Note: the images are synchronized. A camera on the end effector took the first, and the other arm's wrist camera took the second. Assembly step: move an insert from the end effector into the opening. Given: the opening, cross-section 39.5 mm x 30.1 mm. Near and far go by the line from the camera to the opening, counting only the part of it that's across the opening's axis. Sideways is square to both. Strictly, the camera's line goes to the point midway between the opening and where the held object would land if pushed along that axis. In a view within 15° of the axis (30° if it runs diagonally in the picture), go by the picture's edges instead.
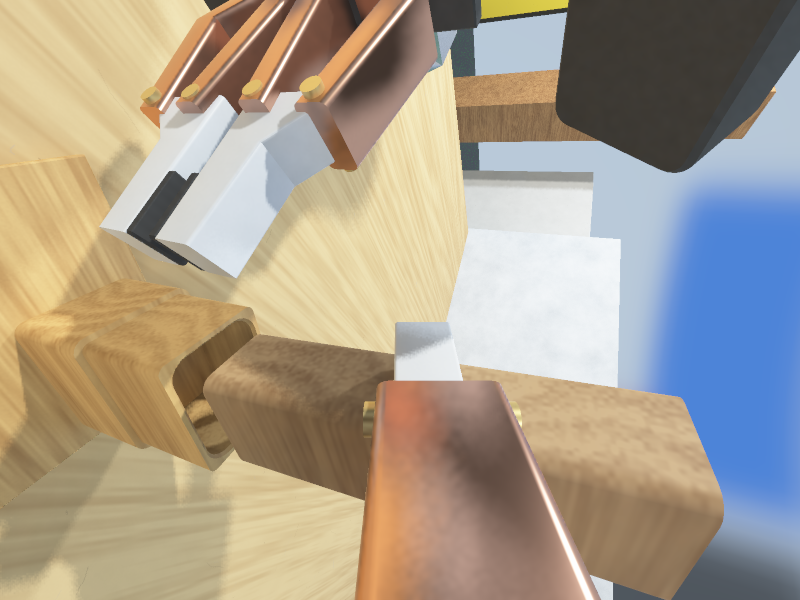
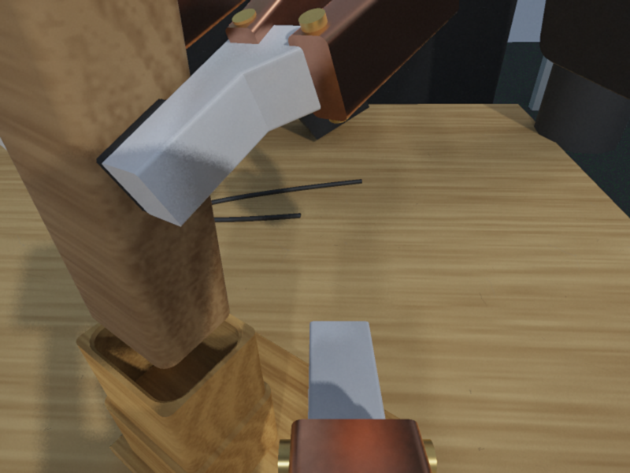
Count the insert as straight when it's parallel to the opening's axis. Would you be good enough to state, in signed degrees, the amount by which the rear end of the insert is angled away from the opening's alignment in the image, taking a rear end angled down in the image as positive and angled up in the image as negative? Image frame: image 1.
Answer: -2.6°
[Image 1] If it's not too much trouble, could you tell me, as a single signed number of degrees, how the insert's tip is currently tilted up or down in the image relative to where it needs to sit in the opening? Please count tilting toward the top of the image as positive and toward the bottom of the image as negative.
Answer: -2.6°
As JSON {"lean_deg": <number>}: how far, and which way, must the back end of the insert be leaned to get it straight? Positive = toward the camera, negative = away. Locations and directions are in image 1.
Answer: {"lean_deg": -2.8}
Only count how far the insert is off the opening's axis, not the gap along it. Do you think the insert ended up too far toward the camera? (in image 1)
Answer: Yes
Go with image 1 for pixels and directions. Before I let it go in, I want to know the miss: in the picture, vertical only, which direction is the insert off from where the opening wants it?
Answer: Down
